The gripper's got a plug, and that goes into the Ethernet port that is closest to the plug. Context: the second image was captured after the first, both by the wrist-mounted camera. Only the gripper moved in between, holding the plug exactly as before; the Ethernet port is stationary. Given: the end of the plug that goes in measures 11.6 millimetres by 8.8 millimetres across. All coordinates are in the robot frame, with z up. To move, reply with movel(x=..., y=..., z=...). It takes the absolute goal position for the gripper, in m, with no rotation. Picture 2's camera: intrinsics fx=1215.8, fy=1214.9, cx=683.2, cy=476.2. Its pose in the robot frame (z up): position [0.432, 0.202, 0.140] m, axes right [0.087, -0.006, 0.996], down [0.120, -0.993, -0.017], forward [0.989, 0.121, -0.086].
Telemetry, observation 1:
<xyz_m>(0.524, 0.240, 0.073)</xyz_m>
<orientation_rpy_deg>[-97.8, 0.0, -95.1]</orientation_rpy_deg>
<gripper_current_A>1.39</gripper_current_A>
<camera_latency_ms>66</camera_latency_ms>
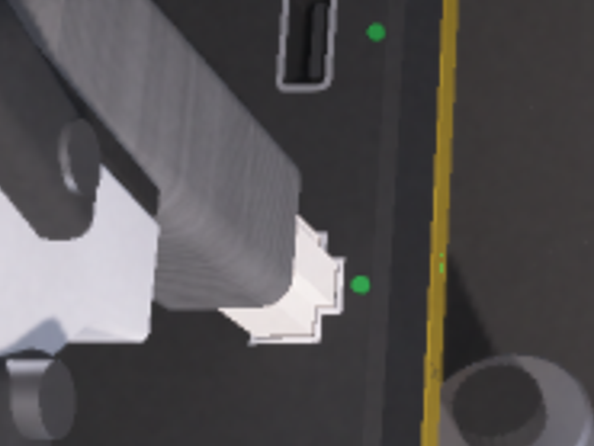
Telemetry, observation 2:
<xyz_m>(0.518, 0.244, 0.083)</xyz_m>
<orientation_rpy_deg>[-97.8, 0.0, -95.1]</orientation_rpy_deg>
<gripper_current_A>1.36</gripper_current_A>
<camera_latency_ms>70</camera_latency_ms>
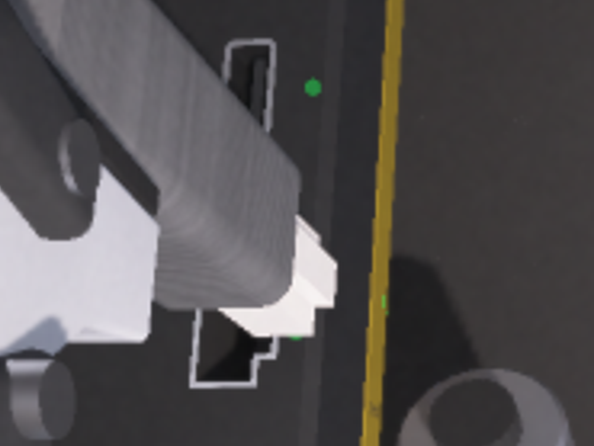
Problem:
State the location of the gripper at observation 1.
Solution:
(0.524, 0.240, 0.073)
